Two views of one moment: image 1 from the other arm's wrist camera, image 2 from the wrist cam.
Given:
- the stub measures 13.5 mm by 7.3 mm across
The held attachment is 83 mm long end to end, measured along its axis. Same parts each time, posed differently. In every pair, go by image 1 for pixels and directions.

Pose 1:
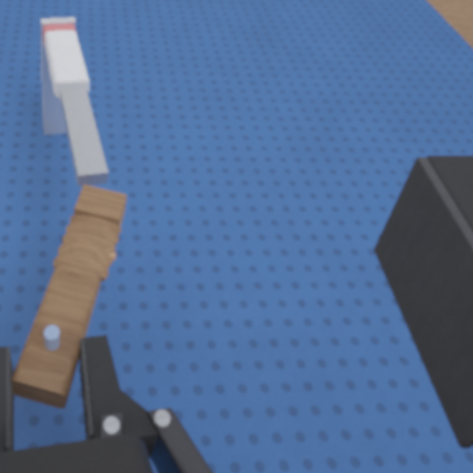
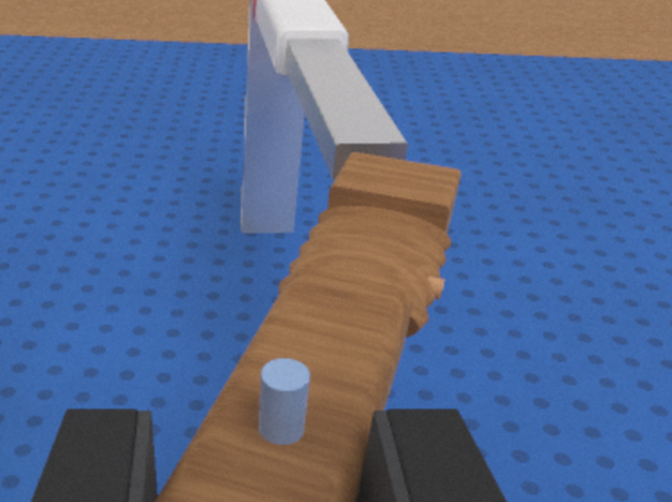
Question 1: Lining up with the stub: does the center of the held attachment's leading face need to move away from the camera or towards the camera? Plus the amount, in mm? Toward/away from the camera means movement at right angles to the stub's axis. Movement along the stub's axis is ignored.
towards, 2.2 mm
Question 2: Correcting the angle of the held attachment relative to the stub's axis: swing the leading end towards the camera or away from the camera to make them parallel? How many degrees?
towards, 4°
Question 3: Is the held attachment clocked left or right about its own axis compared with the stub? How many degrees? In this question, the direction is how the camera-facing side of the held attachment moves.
left, 1°
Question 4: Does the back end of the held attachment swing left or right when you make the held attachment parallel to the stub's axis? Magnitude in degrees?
right, 26°

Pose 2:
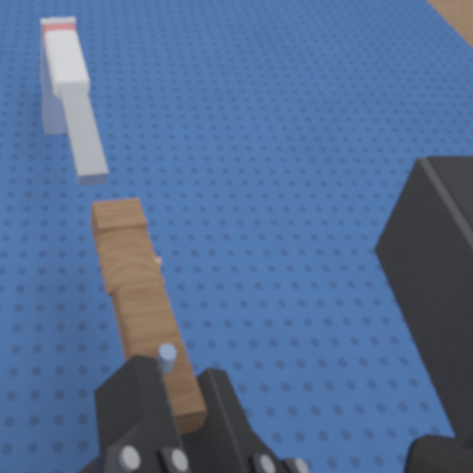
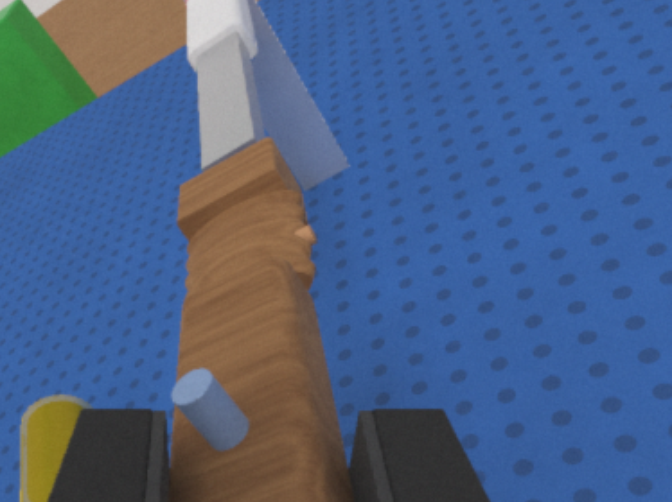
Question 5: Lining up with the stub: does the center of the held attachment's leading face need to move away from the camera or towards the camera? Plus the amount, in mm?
away, 6.4 mm
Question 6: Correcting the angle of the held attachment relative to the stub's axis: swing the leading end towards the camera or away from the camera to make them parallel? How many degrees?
towards, 4°
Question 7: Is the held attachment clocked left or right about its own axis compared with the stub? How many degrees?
right, 2°
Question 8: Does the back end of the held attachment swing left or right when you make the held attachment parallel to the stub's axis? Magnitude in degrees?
left, 1°

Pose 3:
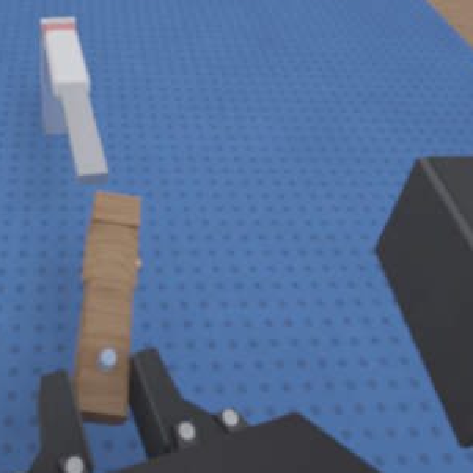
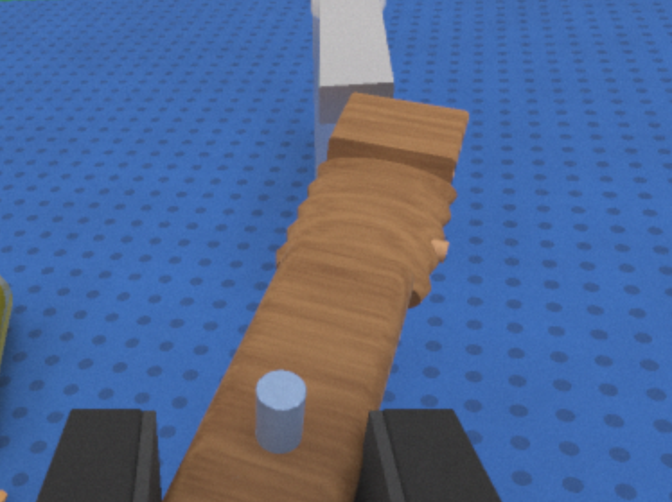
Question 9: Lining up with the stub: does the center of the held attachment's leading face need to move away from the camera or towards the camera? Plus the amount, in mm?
towards, 1.4 mm
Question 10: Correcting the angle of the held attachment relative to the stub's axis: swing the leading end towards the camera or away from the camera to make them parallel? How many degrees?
away, 2°
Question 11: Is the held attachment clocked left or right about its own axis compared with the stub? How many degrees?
right, 6°
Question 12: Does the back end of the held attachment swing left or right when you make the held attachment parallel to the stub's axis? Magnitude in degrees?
right, 16°

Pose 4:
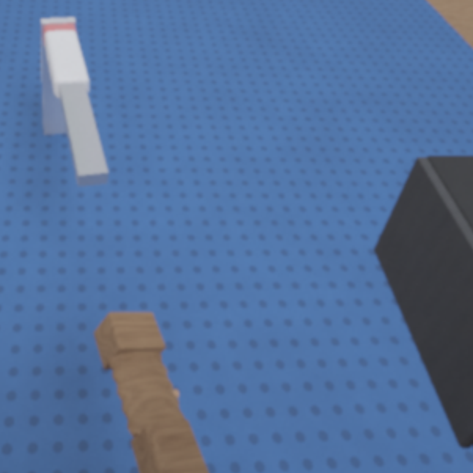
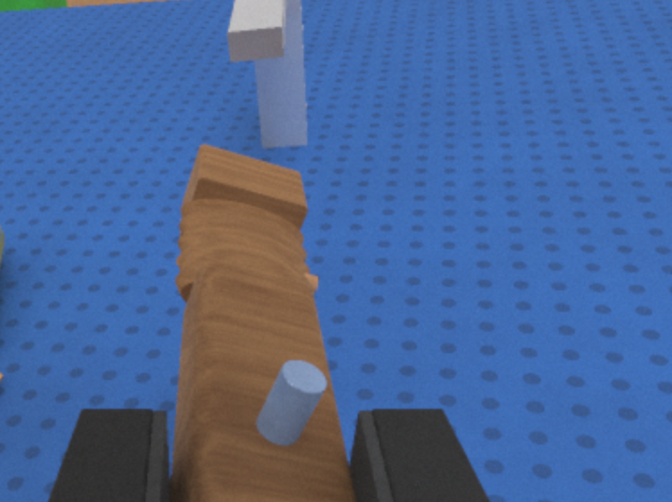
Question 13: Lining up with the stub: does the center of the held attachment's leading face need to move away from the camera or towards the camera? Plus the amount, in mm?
towards, 4.6 mm
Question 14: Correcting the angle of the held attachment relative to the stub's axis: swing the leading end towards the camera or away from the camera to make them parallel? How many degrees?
0°
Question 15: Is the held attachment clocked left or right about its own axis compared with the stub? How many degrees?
right, 24°
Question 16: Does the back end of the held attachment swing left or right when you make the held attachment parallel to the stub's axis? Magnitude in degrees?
left, 5°
